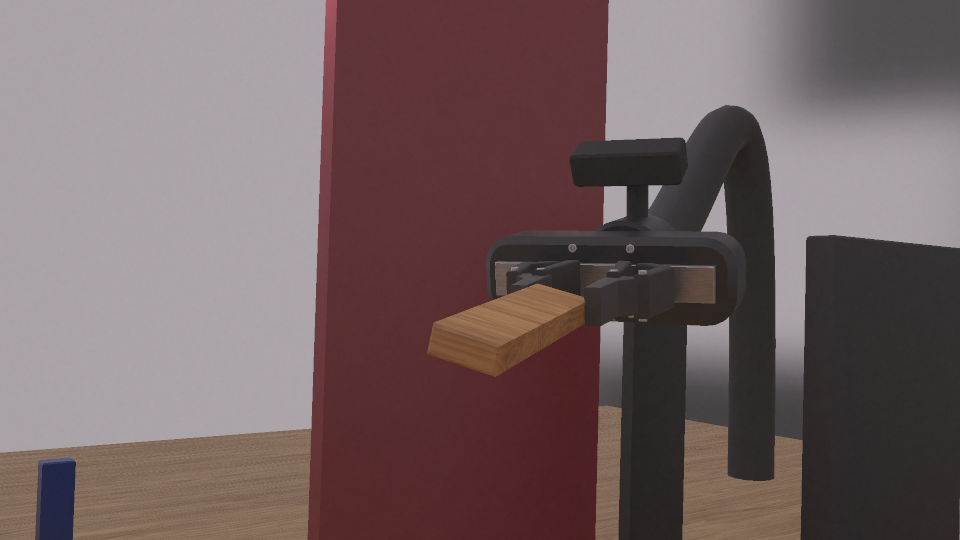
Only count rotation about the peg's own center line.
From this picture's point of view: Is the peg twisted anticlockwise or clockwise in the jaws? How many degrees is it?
clockwise, 14°
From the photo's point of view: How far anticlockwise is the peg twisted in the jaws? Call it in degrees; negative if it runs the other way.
-14
